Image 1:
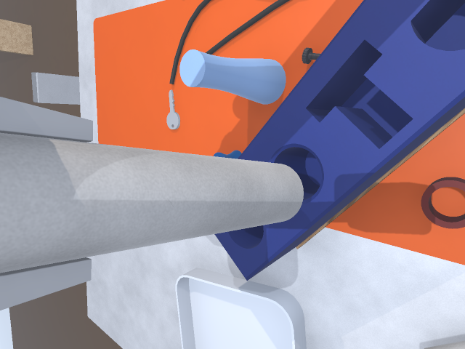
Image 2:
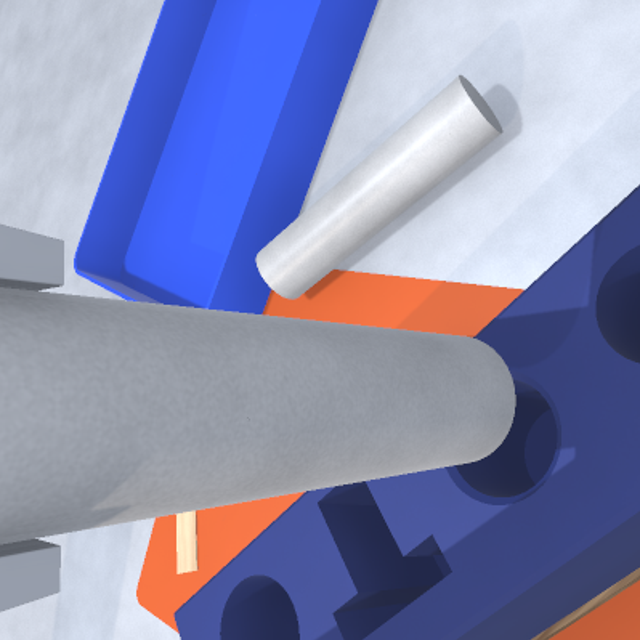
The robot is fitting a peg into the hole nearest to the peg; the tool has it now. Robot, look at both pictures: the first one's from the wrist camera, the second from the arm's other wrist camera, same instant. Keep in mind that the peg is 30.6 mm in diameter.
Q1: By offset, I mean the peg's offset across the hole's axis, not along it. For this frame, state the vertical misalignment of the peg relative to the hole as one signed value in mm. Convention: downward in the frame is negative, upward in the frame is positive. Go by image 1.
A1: -6 mm
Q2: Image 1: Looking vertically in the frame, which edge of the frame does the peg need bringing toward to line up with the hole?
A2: The top edge
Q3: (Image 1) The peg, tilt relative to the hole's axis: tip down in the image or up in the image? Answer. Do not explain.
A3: Down
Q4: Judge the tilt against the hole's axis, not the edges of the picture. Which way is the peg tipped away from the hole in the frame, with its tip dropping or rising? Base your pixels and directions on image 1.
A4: dropping
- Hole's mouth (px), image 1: (294, 174)
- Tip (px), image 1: (276, 192)
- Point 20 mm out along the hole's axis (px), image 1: (276, 179)
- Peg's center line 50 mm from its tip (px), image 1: (212, 194)
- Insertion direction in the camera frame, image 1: [0.62, -0.13, 0.78]
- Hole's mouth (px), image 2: (497, 436)
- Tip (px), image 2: (457, 399)
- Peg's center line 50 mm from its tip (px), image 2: (314, 404)
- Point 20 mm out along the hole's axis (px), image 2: (457, 427)
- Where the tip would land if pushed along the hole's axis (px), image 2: (499, 411)
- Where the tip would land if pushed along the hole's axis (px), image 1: (295, 186)
